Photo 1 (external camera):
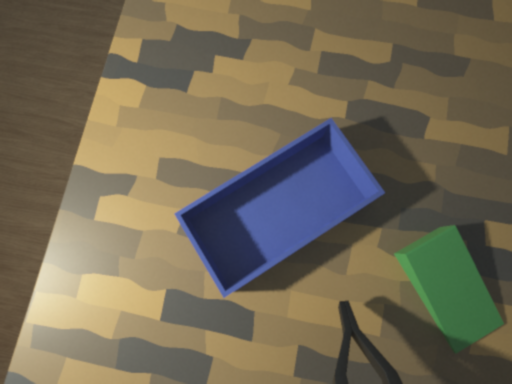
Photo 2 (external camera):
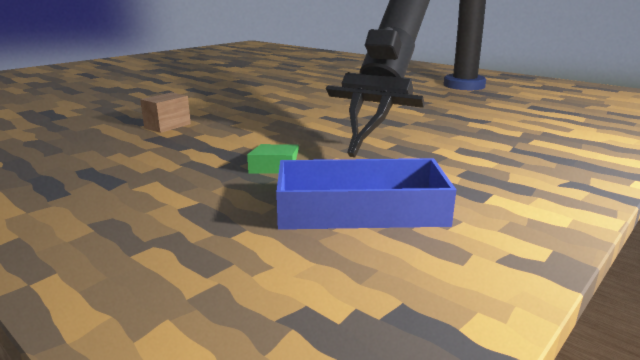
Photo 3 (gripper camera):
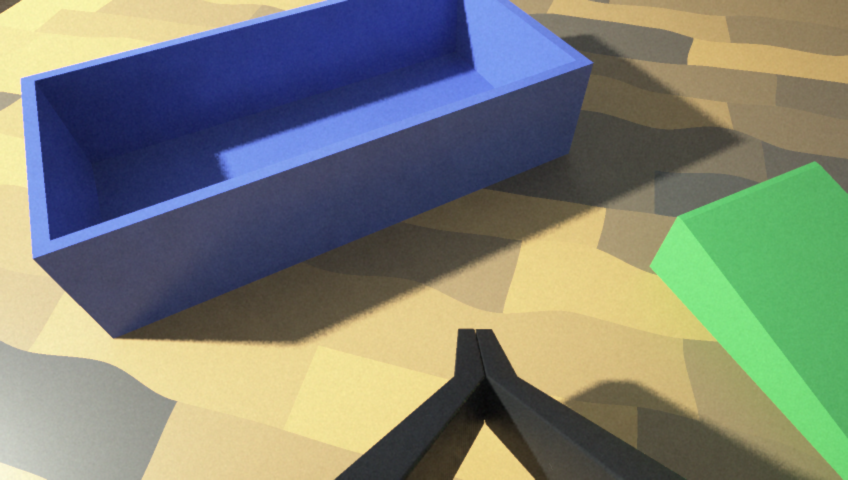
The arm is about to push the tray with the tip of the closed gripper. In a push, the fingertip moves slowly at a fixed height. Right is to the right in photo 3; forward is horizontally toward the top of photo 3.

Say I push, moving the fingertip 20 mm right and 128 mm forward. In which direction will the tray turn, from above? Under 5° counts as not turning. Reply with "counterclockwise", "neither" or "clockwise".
counterclockwise
